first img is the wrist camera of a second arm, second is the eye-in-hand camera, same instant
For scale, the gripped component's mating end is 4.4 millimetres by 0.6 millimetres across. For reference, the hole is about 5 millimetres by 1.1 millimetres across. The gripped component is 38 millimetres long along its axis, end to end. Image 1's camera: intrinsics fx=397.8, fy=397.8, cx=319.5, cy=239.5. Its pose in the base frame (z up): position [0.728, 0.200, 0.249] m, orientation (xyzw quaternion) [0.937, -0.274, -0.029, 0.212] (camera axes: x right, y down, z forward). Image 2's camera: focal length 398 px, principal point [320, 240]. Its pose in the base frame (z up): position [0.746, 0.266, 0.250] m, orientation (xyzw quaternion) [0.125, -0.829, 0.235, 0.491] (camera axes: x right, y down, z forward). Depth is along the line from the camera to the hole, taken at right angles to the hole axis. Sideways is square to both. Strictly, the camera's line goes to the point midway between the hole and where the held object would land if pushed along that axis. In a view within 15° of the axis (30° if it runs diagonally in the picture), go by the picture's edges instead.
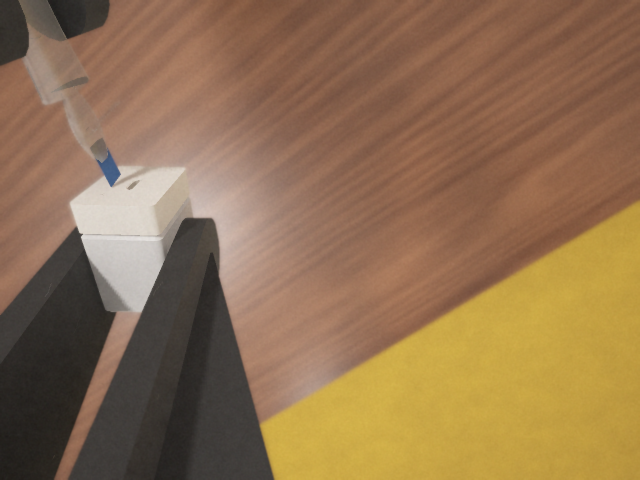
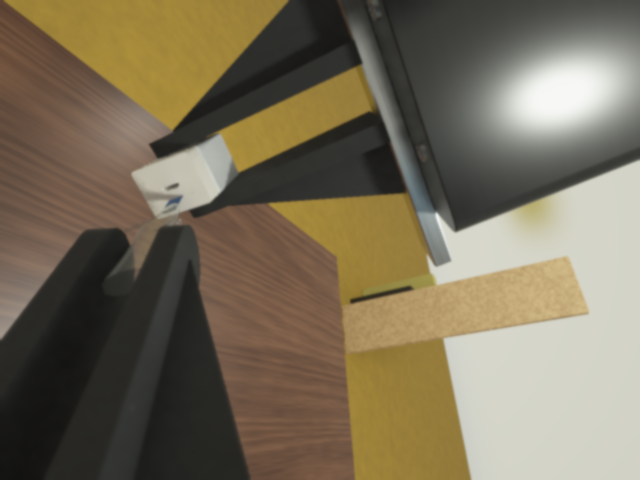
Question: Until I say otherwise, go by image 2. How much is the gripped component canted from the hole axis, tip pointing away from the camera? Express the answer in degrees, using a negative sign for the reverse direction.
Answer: +9
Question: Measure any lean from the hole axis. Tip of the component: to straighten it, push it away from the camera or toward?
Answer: Toward
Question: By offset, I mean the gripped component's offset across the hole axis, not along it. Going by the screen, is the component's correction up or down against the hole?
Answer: The correction is up on the screen.
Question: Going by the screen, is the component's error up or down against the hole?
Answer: The error is down on the screen.
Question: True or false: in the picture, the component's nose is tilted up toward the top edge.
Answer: True
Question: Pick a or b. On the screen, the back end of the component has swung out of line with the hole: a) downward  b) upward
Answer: a
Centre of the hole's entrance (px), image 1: [133, 183]
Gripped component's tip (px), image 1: [114, 181]
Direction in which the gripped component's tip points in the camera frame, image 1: [0.10, 0.75, 0.66]
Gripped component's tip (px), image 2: [176, 198]
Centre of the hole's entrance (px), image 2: [171, 187]
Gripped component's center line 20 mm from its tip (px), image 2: [155, 234]
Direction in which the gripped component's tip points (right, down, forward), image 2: [-0.07, -0.49, 0.87]
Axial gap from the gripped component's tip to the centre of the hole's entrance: 1 mm
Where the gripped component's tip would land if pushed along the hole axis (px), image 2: [177, 198]
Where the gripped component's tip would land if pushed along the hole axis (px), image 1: [115, 183]
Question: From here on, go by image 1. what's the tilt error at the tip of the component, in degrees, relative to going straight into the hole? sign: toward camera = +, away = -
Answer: -6°
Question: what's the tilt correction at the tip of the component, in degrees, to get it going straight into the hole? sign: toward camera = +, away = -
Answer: +6°
